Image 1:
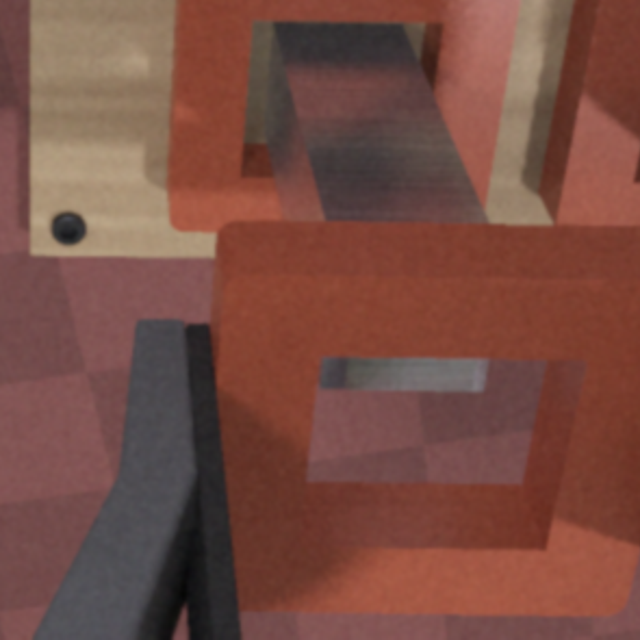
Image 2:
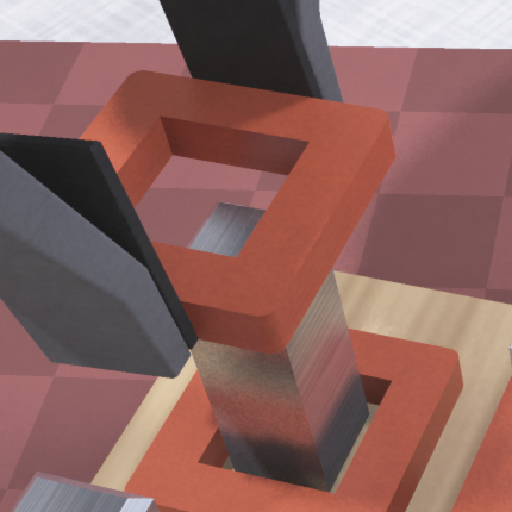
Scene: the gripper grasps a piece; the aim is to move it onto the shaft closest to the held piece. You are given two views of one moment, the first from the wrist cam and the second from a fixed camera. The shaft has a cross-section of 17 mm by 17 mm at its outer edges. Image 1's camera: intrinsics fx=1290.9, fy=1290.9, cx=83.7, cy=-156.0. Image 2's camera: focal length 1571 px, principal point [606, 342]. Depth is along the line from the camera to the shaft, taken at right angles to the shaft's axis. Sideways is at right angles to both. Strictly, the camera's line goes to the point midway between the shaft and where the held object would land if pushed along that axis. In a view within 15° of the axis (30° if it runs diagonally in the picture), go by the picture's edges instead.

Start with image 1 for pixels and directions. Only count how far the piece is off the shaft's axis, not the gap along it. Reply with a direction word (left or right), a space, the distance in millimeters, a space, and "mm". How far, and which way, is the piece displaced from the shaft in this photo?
left 1.3 mm
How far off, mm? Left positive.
1.3 mm
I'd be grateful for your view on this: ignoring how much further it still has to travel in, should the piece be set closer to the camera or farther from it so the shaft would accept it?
closer
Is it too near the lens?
No
